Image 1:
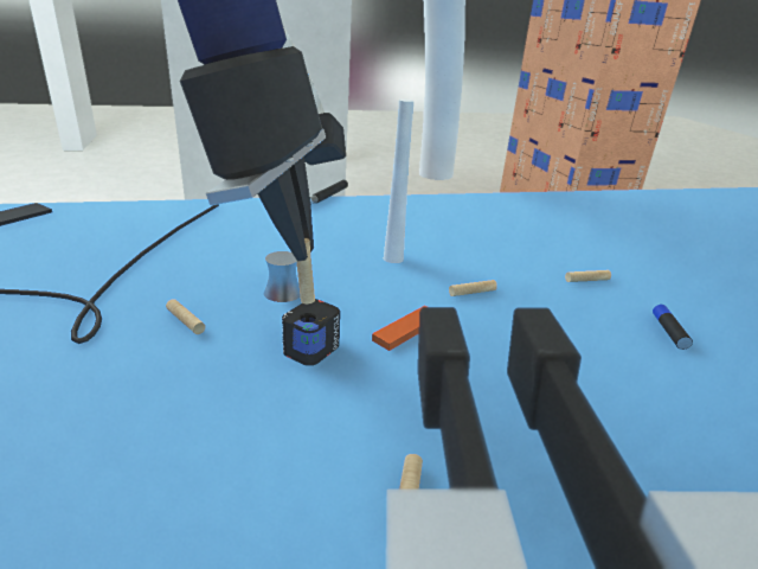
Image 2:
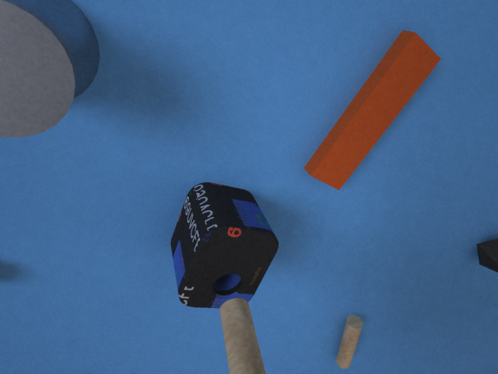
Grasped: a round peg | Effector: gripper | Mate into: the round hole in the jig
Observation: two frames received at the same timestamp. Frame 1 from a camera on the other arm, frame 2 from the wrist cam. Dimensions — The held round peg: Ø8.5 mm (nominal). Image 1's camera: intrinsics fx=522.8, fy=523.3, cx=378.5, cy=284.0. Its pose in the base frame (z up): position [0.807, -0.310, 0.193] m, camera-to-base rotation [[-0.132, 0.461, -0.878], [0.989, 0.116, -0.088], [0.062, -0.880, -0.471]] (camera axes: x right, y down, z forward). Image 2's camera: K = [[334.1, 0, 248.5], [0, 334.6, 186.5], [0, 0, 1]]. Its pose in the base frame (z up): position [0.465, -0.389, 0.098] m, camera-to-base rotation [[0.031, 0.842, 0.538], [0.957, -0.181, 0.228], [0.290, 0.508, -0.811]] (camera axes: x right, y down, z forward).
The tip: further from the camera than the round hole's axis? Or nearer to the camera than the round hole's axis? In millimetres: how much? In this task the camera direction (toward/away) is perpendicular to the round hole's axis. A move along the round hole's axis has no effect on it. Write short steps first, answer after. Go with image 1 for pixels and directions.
Image 1: tip at (308, 300), round hole at (308, 317)
Image 2: tip at (234, 308), round hole at (228, 286)
Let g be the gap along the axis, d the offset away from image 1's camera, and s the offset to the right in image 1
s ≈ 0.0 mm
In image 1 it looks 10.2 mm out along the axis: 0.85 g + 0.53 d = 10.2
In image 2 it looks 6.3 mm out along the axis: 0.76 g - 0.65 d - 0.07 s = 6.3
Solving: g = 10.4 mm, d = 2.5 mm
So: 2.5 mm further
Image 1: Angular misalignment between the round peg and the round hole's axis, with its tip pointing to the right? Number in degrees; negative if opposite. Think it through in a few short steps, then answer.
Tip at (308, 300)
20 mm back along its center line: (304, 269)
If it were straight, that would be at (307, 270)
The difference has a component of 3.1 px to the left
At about 1.76 px/mm, that's 3.1 / 1.76 = 1.8 mm
Its back end leans asin(1.8 / 20) = 5° that way, so its tip points to the right
So: 5
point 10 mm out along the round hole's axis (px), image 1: (307, 303)
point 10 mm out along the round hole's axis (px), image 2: (236, 312)
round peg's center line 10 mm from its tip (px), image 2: (240, 339)
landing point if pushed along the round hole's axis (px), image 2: (225, 281)
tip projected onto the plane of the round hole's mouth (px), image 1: (308, 315)
